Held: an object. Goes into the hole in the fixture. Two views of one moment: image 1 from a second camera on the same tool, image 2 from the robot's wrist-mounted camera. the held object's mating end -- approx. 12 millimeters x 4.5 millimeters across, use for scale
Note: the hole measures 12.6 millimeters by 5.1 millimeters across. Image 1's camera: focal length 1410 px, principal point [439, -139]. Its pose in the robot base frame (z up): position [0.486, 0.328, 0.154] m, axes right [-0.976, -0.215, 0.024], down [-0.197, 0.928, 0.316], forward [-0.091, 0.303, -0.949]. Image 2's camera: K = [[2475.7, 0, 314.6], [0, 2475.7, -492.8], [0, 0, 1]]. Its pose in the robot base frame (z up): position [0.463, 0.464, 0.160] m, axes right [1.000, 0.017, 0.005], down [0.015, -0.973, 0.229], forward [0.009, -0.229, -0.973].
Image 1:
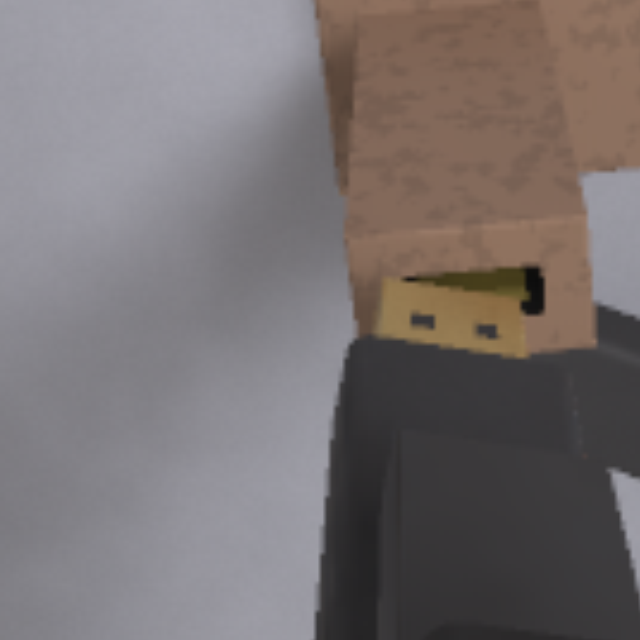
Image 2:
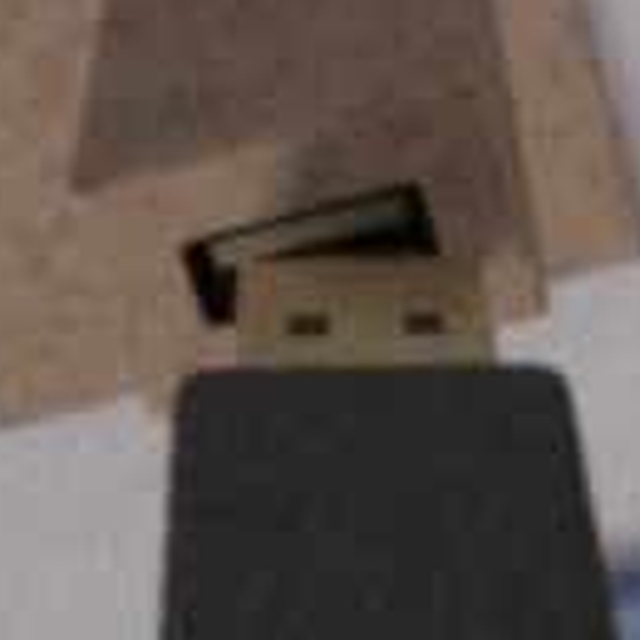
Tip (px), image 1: [447, 309]
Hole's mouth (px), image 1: [472, 295]
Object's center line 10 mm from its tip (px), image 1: [450, 382]
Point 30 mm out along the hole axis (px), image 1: [493, 565]
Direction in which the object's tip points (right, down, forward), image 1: [-0.02, -0.27, 0.96]
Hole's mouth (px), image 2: [311, 255]
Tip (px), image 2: [362, 296]
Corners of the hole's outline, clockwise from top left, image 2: [175, 243], [419, 177], [447, 266], [205, 332]
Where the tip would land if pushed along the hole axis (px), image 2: [360, 262]
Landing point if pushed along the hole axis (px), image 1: [446, 287]

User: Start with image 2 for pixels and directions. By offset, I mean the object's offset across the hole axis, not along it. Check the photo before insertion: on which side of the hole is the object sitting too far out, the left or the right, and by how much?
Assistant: The right, 2 mm

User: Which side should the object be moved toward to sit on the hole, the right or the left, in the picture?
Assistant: left

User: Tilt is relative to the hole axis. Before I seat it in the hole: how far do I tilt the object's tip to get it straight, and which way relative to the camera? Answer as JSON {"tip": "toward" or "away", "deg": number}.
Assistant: {"tip": "away", "deg": 3}

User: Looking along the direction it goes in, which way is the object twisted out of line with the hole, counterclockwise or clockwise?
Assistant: It's twisted 16° clockwise out of line.

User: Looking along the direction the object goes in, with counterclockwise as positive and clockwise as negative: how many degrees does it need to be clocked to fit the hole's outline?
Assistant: 16°

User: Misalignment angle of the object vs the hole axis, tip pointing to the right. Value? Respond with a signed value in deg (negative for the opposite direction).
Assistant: -1

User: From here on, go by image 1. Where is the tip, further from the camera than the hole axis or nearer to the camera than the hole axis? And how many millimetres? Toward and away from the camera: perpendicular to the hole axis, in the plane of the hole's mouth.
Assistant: 1 mm nearer

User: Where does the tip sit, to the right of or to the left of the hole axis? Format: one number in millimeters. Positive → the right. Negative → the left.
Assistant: -2

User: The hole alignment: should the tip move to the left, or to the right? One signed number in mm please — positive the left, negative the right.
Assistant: -2
